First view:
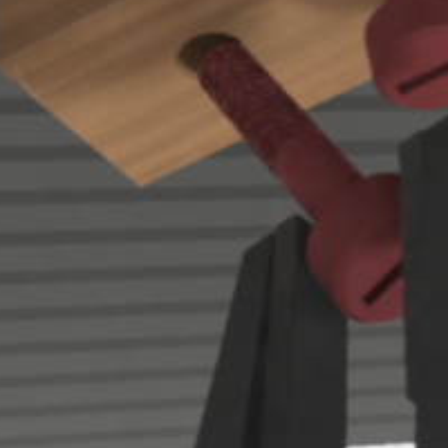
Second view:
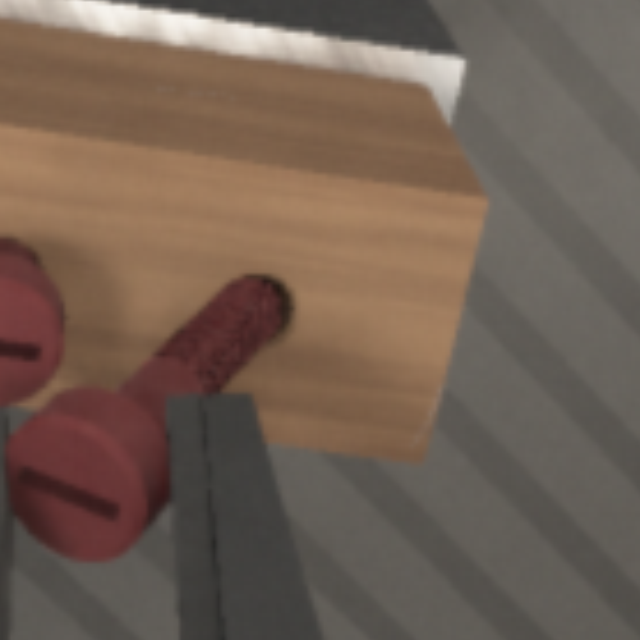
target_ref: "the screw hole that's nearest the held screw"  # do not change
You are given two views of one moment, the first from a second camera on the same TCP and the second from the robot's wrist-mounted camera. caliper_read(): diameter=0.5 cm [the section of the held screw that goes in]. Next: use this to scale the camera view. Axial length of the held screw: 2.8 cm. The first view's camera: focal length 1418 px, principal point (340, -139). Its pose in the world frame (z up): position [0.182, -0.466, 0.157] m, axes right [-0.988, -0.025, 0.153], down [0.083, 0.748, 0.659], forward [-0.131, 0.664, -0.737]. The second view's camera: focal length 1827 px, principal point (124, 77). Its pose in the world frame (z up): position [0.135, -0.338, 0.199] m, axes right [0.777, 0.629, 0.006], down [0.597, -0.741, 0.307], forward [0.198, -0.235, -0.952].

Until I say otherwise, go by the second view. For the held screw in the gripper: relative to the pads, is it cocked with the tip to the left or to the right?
right
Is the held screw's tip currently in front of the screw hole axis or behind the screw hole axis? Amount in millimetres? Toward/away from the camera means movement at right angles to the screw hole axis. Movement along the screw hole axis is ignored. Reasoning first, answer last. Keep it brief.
The second view: tip at (250, 308), screw hole at (257, 311)
The first view: tip at (224, 68), screw hole at (211, 57)
Let g be the gap along the axis, d the offset away from the second view's camera, and s the offset to the right in the second view
s ≈ -0.4 mm
In the second view it looks -0.3 mm out along the axis: 0.43 g + 0.9 d = -0.3
In the first view it looks 1.1 mm out along the axis: 0.76 g - 0.44 d + 0.47 s = 1.1
Solving: g = 1.2 mm, d = -0.9 mm
Answer: in front, 0.9 mm
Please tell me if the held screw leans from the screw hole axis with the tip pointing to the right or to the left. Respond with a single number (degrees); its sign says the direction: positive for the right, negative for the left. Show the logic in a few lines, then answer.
Tip at (250, 308)
20 mm back along its center line: (129, 431)
If it were straight, that would be at (274, 449)
The difference has a component of 140.8 px to the left
At about 16.4 px/mm, that's 140.8 / 16.4 = 8.6 mm
Its tail end leans asin(8.6 / 20) = 25° that way, so its tip points to the right
Answer: 25
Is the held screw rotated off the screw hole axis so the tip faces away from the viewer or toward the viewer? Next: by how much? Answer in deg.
away, 5 deg
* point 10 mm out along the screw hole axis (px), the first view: (222, 154)
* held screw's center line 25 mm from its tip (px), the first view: (376, 241)
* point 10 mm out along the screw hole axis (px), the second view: (268, 376)
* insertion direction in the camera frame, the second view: [-0.01, -0.31, 0.95]
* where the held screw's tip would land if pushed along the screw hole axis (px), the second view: (249, 301)
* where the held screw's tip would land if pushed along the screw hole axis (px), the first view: (222, 57)
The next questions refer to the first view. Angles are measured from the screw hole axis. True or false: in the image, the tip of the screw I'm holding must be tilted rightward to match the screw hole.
True
